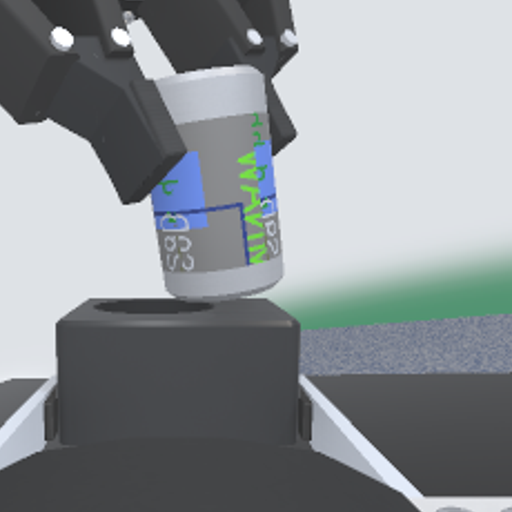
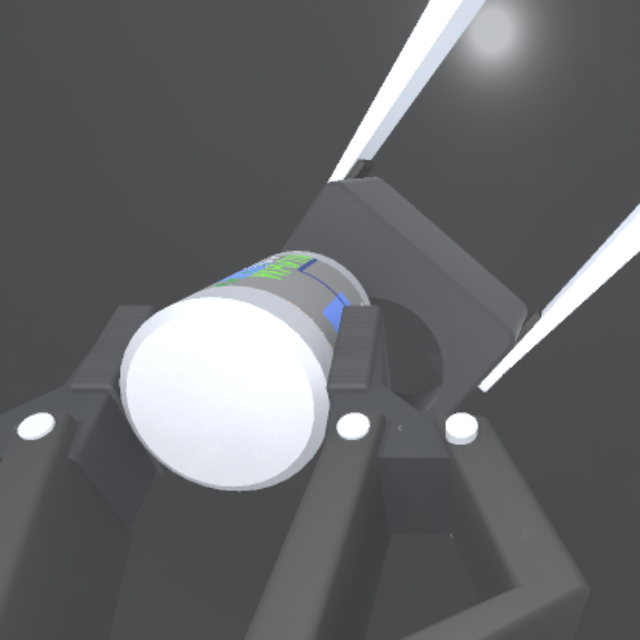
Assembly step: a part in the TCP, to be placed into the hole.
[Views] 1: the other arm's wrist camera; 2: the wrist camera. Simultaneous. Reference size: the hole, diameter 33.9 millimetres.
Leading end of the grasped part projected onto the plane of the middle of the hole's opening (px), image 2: [315, 313]
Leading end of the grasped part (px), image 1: [225, 287]
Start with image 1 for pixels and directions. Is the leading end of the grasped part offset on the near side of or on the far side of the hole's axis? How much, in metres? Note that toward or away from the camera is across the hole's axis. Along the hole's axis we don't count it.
0.0006 m to the far side
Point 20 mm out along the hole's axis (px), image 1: [153, 232]
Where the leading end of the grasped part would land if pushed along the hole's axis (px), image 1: [225, 305]
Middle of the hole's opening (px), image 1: [154, 305]
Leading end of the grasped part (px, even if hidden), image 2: [306, 319]
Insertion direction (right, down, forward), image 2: [0.20, -0.34, 0.92]
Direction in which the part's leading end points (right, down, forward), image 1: [0.15, 0.95, 0.26]
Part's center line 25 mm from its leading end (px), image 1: [213, 196]
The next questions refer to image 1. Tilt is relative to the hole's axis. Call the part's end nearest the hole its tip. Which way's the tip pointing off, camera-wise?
Away from the camera.
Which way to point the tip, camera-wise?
Toward the camera.
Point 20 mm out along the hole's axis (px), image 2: [347, 393]
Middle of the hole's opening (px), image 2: [377, 364]
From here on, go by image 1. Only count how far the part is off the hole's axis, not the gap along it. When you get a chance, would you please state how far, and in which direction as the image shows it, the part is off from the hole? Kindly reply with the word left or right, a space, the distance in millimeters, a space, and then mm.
right 19.6 mm
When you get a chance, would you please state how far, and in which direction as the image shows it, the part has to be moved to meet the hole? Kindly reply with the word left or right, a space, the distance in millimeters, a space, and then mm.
left 19.6 mm
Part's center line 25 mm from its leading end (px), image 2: [276, 349]
